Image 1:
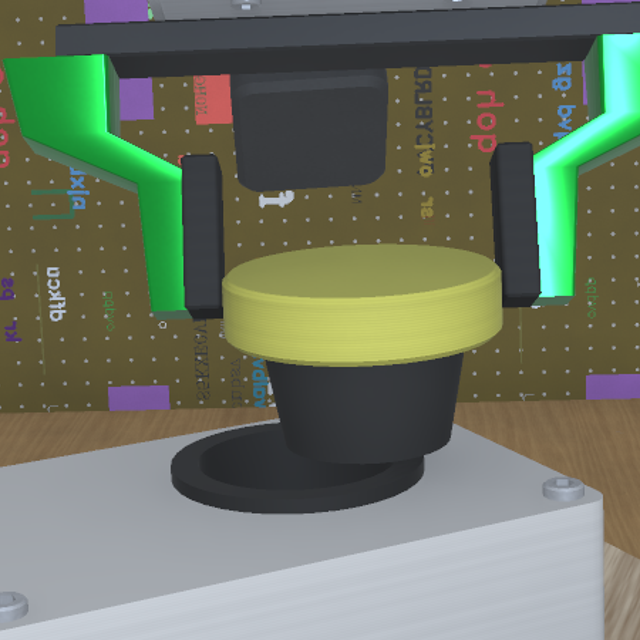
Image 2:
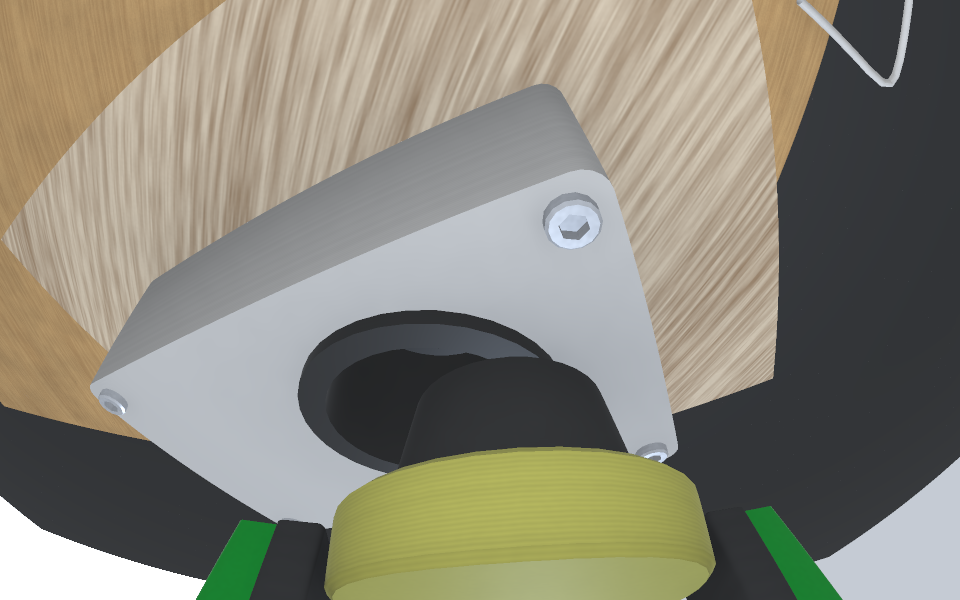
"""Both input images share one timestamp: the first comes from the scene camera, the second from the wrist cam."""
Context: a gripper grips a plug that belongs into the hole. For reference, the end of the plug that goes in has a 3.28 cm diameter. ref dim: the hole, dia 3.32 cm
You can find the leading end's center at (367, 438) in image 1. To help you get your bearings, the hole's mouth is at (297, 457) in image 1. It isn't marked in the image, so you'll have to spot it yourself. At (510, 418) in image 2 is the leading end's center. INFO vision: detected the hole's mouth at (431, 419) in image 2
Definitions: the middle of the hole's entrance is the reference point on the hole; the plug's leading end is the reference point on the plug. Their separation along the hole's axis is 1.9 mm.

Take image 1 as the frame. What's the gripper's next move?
Move the plug 11.9 mm left and 3.2 mm closer to the camera. Then guide it straight in.
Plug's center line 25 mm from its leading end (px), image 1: (361, 292)
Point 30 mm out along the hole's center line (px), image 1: (289, 280)
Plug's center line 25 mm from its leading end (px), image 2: (520, 582)
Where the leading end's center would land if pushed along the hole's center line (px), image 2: (509, 407)
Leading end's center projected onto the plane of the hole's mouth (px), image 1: (368, 449)
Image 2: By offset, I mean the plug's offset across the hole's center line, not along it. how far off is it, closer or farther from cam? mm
closer, 2.9 mm
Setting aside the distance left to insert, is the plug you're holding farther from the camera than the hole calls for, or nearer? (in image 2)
Nearer
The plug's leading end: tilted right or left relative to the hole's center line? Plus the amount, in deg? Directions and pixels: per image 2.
0 deg
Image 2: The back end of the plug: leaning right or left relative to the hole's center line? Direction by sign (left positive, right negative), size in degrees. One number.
0
